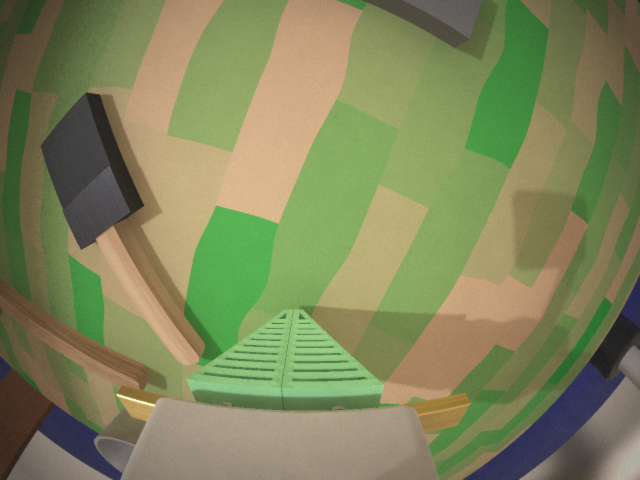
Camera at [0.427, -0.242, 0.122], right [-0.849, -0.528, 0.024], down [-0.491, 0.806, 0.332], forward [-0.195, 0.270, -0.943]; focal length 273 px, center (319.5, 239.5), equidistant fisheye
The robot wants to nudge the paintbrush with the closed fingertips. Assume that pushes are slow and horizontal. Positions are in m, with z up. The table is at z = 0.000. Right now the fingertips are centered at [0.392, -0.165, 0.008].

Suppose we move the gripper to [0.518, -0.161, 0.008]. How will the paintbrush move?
It slides along with almost no turn.
